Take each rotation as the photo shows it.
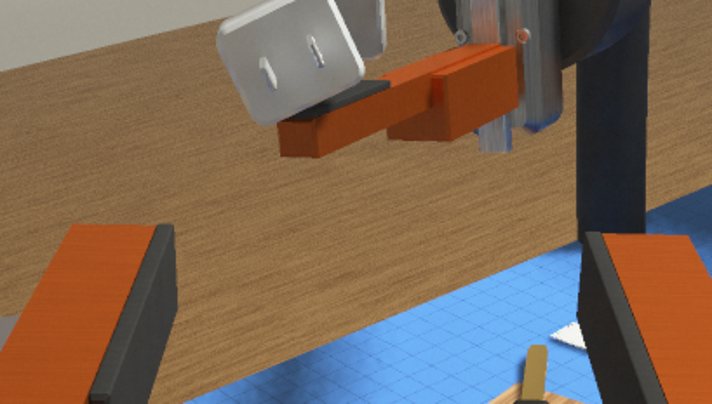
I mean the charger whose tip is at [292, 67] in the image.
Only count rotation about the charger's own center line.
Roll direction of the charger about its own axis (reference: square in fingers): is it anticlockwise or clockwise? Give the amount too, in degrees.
20° anticlockwise
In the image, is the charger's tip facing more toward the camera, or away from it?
Toward
